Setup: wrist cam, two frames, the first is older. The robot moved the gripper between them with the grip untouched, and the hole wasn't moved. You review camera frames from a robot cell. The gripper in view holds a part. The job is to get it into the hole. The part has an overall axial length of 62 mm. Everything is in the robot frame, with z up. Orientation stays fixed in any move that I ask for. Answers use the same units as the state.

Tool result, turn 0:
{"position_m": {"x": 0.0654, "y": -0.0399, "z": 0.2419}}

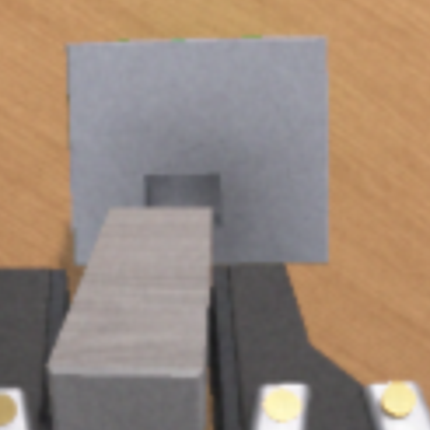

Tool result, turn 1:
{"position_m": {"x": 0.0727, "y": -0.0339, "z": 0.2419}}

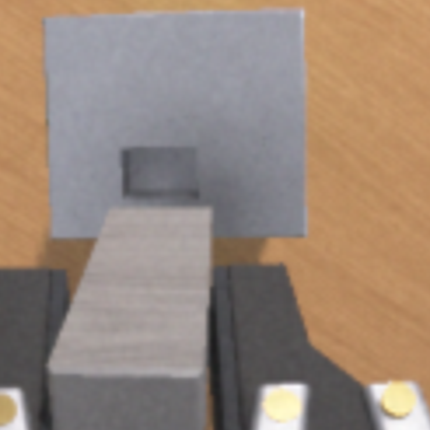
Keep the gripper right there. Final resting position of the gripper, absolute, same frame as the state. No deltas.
{"x": 0.0727, "y": -0.0339, "z": 0.2419}
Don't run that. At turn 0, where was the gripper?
{"x": 0.0654, "y": -0.0399, "z": 0.2419}
